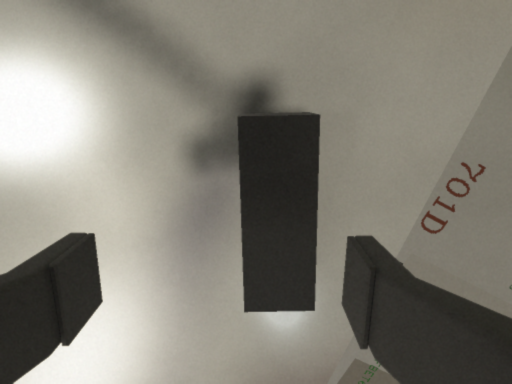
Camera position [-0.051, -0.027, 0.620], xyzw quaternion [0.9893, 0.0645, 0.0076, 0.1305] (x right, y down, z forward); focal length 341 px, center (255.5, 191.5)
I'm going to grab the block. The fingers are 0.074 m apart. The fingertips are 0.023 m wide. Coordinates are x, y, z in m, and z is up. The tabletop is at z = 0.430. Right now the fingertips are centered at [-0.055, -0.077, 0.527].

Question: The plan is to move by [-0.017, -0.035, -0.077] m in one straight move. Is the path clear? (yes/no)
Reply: no

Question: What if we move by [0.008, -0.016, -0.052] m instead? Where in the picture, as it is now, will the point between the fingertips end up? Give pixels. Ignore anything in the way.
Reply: [246, 247]

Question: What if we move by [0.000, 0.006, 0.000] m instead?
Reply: [224, 249]

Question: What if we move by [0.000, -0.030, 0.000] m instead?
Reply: [212, 352]

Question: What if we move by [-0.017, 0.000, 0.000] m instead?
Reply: [165, 262]

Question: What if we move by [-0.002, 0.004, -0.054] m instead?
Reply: [230, 203]

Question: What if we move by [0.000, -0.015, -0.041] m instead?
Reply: [227, 256]

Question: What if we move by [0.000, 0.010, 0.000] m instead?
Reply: [225, 238]
